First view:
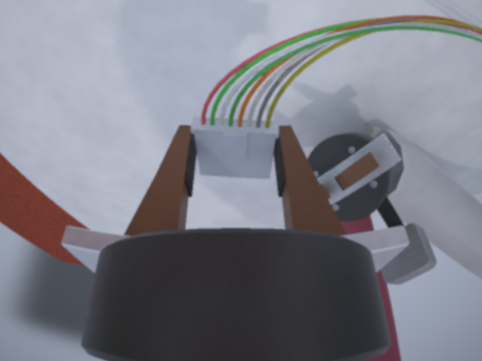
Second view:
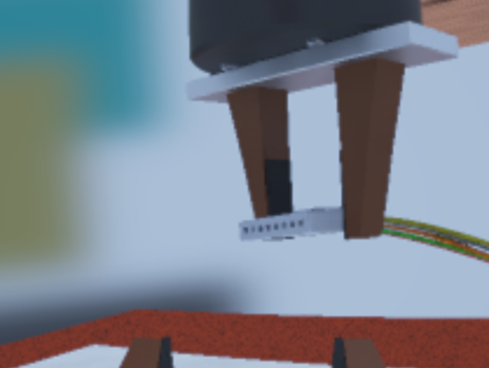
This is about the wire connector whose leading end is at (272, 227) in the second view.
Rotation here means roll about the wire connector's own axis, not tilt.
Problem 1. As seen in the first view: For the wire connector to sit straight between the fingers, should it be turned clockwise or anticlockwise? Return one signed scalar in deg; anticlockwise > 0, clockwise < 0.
4

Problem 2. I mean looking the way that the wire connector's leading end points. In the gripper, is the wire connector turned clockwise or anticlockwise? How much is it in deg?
4° clockwise
